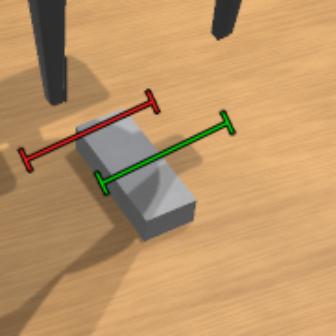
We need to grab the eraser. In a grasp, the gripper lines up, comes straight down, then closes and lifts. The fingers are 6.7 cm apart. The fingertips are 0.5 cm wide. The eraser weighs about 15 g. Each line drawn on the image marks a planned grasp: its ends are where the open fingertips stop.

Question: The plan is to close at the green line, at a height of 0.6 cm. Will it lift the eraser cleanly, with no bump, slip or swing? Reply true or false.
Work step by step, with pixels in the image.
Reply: Open fingertips: (101, 183) and (227, 122)
Way in: clear.
The fingers overlap it by 0.7 cm from their tips.
Width at the pads: 2.4 cm
Once gripped, the pads press on it about 5° from head-on.
Weight: about 15 g
Center of mass: (133, 173), 0.3 cm horizontally from the middle of where it's gripped
The pads can hold that.
Answer: true
